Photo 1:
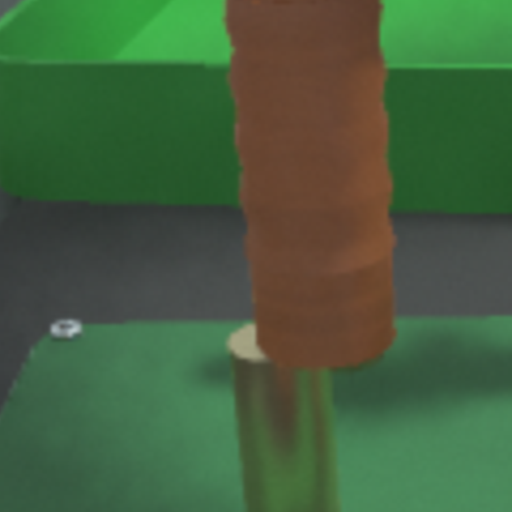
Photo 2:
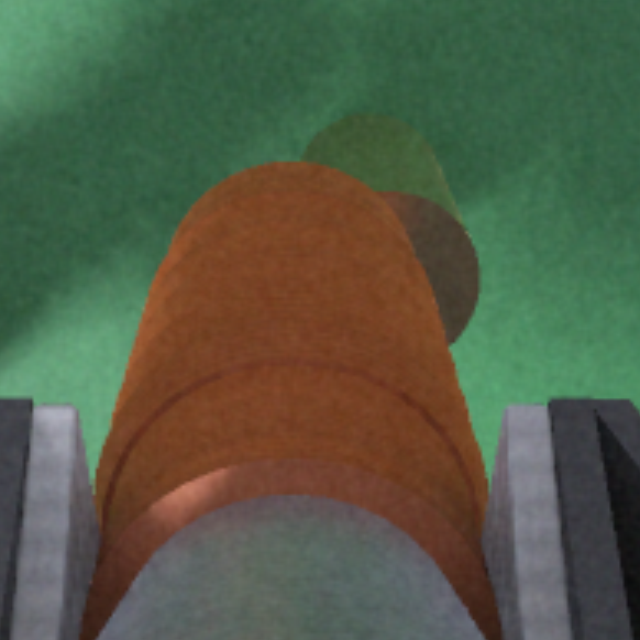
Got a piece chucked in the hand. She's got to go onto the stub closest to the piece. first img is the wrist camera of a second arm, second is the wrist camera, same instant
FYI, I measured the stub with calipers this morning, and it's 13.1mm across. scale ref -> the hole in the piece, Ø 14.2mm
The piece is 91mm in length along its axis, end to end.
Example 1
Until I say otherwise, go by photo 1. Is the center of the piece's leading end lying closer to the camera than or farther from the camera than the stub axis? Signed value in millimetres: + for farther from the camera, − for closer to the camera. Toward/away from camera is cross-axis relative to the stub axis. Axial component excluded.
-3.1
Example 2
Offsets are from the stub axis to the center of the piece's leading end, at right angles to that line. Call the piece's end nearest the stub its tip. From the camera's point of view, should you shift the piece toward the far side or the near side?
The far side
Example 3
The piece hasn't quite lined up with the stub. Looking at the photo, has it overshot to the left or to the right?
It has overshot to the right.
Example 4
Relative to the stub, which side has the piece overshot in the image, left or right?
Right
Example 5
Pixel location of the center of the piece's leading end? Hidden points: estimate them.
(326,339)
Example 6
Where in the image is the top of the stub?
(278,339)
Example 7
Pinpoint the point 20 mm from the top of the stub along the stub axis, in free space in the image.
(266,194)
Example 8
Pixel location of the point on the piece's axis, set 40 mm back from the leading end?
(304,32)
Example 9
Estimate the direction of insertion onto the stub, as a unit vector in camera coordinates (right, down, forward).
[0.07, 0.84, 0.53]
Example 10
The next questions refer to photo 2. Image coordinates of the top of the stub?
(388,282)
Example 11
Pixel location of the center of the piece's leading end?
(290,286)
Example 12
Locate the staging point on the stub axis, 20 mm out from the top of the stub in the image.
(405,365)
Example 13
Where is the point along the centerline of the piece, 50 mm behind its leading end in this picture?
(290,574)
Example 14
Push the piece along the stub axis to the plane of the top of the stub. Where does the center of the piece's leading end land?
(290,283)
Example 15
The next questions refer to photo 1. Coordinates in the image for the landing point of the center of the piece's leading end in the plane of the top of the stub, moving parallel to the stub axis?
(326,345)
